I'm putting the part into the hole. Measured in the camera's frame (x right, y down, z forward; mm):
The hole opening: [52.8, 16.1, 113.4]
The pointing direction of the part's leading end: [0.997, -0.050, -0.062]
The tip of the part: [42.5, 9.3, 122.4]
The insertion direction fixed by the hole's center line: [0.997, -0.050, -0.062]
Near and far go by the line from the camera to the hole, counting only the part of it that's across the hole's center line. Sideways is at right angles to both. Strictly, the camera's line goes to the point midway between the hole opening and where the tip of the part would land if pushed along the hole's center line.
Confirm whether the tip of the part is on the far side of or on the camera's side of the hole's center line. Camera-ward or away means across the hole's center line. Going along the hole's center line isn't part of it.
Far side
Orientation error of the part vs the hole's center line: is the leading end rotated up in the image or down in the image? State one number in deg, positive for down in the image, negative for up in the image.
0
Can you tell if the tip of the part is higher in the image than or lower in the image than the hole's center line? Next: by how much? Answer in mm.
8.2 mm higher
